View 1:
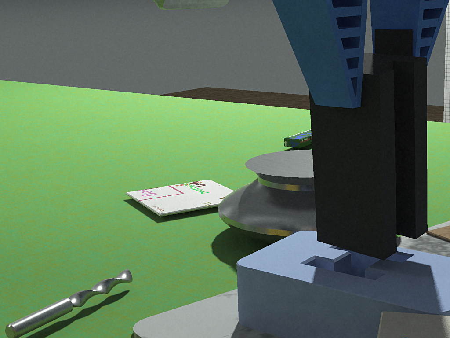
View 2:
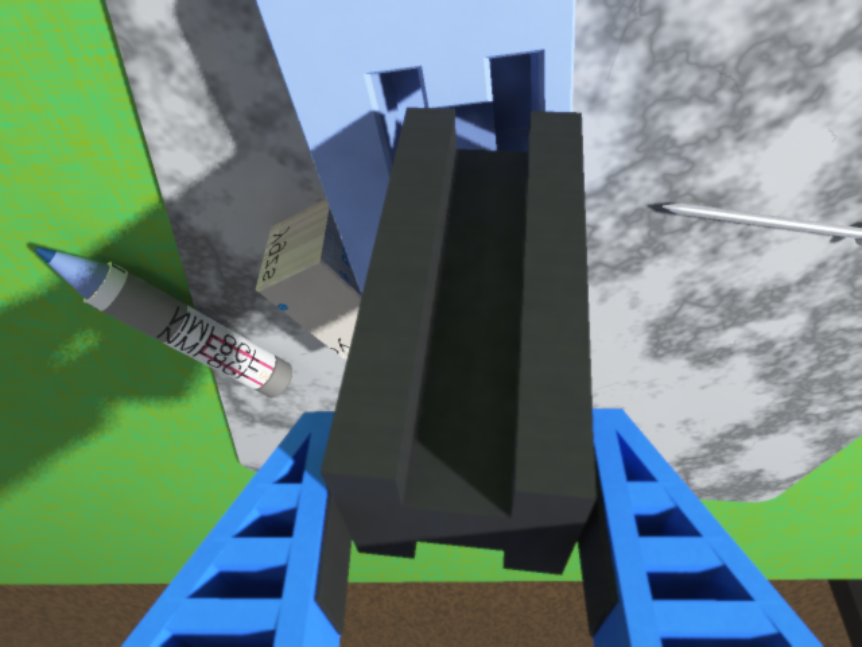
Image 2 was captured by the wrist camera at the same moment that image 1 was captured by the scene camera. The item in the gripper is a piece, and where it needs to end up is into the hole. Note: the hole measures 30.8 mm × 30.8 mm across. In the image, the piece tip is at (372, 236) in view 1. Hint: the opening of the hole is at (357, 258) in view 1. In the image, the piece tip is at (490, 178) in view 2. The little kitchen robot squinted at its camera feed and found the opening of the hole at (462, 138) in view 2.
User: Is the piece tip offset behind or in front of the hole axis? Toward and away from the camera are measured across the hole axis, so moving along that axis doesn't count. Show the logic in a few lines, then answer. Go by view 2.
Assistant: View 2: tip at (490, 178), hole at (462, 138)
View 1: tip at (372, 236), hole at (357, 258)
Let g be the gap along the axis, d the offset away from view 2's camera, and s the offset to the right in view 2
s ≈ 5.1 mm
In view 2 it looks 7.6 mm out along the axis: 0.58 g + 0.82 d - 0.03 s = 7.6
In view 1 it looks 8.9 mm out along the axis: 0.94 g - 0.18 d + 0.29 s = 8.9
Solving: g = 8.5 mm, d = 3.4 mm
Answer: Behind

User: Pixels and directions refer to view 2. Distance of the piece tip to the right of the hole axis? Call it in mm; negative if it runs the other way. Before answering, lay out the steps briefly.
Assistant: Tip at (490, 178), hole at (462, 138)
Gap along the axis ≈ 8.6 mm
Pushed straight in, it lands at (488, 150)
Its miss has a component of 25.5 px to the right
Scale that way ≈ 4.99 px/mm
Offset = 25.5 / 4.99 = 5.1 mm
Answer: +5.1

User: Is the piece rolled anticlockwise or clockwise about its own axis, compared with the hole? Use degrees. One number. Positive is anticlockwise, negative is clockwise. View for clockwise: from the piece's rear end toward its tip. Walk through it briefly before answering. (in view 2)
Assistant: Across its tip, its midline runs from (412, 174) to (570, 181)
Matched to the hole, that would run from (413, 180) to (571, 174)
So it's rolled about 6° clockwise
Answer: -6

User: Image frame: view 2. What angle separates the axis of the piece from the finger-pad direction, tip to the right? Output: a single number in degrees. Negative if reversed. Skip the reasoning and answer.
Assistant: +6

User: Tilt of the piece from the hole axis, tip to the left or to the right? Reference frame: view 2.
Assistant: Right

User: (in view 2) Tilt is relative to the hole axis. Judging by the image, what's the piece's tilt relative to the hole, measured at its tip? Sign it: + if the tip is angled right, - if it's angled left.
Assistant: 6°

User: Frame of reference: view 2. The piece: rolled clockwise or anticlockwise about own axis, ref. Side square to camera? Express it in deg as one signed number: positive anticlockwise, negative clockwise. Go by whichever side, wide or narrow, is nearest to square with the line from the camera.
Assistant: +3
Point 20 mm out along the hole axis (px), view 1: (357, 209)
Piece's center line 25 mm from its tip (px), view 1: (370, 176)
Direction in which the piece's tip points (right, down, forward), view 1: [0.09, 0.94, 0.32]
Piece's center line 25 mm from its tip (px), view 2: (481, 275)
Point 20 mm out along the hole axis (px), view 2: (464, 205)
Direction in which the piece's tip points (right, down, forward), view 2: [0.12, -0.80, 0.58]
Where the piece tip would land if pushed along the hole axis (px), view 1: (372, 257)

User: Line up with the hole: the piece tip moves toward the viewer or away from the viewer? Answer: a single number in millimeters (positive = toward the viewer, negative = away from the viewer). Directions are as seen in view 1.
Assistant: +2.6
